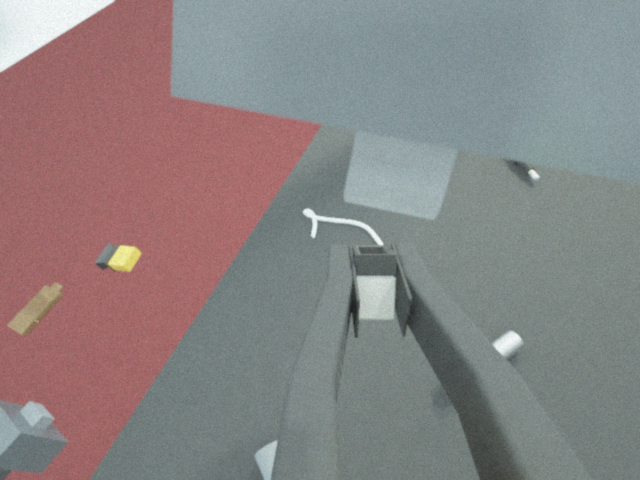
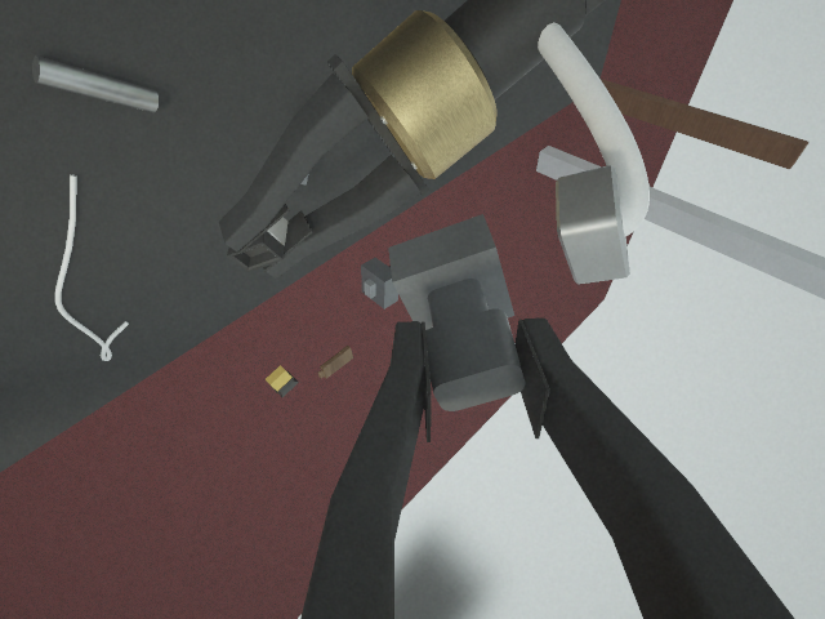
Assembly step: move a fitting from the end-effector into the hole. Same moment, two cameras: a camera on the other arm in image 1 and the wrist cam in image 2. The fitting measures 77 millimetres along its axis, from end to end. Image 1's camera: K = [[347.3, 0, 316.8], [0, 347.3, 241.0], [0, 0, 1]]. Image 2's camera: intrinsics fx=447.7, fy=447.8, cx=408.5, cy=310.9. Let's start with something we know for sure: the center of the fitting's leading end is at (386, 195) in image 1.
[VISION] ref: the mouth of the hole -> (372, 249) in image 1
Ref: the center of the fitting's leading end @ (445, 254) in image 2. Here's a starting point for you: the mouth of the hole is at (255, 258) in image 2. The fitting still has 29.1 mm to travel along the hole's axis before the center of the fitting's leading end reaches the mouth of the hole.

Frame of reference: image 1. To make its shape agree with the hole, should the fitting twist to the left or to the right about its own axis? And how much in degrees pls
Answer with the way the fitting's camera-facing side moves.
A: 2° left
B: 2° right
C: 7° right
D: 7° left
C

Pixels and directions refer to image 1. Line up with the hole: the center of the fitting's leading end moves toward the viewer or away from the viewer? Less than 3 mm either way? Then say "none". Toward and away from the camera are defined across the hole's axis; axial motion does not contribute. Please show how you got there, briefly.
Image 1: leading end at (386, 195), hole at (372, 249)
Image 2: leading end at (445, 254), hole at (255, 258)
Let g be the gap along the axis, d the offset away from image 1's camera, and s the offset to the right in image 1
s ≈ 2.8 mm
In image 1 it looks 7.7 mm out along the axis: 0.98 g + 0.19 d = 7.7
In image 2 it looks 83.1 mm across the axis (right is positive): -0.76 d - 0.65 s = 83.1
Solving: g = 29.5 mm, d = -111.7 mm
Answer: Away

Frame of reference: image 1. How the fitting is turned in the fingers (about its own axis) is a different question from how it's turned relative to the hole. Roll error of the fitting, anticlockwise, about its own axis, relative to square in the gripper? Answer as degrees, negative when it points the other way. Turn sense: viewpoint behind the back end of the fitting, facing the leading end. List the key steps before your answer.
Across its leading end, its midline runs from (350, 188) to (423, 203)
Square in the fingers, that would run from (353, 186) to (423, 205)
So it's rolled about 19° anticlockwise
Answer: 19

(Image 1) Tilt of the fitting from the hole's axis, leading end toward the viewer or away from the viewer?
Away

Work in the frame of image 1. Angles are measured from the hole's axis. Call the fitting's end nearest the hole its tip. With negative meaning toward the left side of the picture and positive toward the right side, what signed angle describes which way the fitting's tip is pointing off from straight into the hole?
-12°

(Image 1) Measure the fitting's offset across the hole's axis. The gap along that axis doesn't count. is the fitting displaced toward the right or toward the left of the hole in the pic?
toward the right

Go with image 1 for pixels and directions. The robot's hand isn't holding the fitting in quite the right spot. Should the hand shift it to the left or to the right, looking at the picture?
It should shift it to the left.

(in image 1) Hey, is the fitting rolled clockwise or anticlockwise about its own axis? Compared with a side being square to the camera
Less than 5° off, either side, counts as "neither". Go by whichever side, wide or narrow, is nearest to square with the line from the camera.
neither
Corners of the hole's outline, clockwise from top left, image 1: (357, 245), (382, 245), (389, 253), (361, 253)
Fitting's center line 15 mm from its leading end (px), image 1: (414, 83)
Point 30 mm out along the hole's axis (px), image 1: (373, 184)
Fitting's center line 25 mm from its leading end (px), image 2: (454, 289)
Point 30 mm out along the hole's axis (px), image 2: (246, 302)
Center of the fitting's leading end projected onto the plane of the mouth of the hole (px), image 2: (441, 208)
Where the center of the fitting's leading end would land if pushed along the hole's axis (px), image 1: (382, 381)

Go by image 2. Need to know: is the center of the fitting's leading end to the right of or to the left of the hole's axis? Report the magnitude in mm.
97.3 mm right

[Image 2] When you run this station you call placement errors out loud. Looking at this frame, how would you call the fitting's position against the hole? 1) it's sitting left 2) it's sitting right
2
